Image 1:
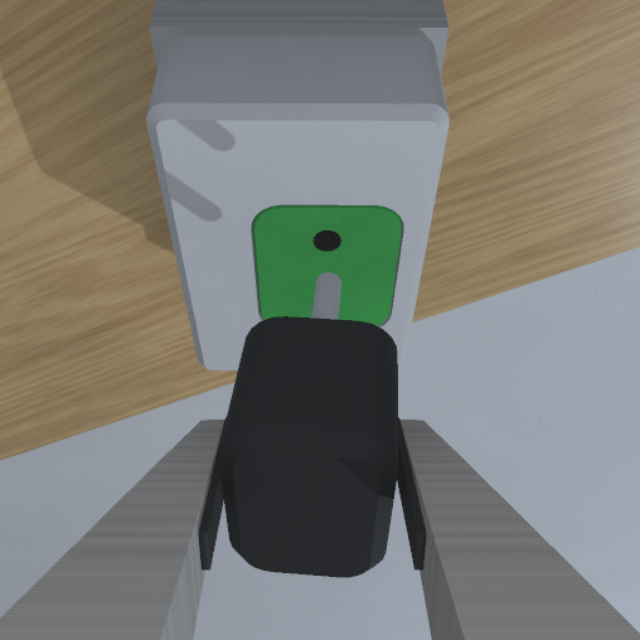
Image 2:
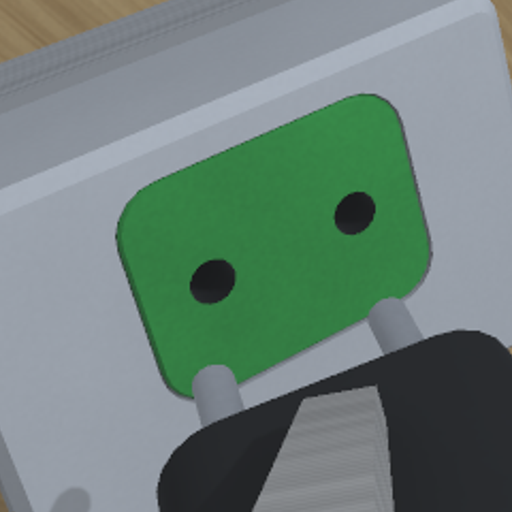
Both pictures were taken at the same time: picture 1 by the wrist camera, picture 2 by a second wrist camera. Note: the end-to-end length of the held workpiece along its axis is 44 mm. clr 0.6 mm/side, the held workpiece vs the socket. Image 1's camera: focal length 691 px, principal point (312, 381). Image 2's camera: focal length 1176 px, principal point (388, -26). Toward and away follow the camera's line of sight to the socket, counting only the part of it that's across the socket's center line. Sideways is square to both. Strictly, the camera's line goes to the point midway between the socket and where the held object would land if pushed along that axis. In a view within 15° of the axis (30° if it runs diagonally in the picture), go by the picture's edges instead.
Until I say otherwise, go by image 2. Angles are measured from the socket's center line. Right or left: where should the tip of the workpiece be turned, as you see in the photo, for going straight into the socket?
left
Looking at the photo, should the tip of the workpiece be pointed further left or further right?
It should be pointed further left.
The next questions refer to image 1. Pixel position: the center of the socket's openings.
(326, 275)
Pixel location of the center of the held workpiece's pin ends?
(327, 323)
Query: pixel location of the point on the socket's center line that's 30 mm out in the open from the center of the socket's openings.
(328, 392)
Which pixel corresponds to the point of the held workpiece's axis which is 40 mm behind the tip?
(308, 497)
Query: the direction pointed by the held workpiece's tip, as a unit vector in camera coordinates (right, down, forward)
[0.09, -0.69, 0.72]
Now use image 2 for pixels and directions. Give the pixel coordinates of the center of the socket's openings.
(285, 246)
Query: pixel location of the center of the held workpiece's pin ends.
(300, 345)
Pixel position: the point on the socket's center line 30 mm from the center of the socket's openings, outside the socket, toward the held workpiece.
(406, 368)
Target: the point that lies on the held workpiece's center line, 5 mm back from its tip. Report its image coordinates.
(313, 376)
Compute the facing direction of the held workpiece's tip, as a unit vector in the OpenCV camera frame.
[-0.32, -0.33, 0.89]
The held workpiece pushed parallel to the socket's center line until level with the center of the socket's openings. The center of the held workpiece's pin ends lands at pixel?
(236, 270)
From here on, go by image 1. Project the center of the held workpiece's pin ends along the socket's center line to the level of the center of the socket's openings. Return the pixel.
(326, 252)
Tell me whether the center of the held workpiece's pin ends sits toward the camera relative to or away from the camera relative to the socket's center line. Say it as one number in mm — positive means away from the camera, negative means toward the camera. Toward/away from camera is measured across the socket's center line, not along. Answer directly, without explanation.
-7
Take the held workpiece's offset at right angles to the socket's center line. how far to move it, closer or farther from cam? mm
farther, 7 mm
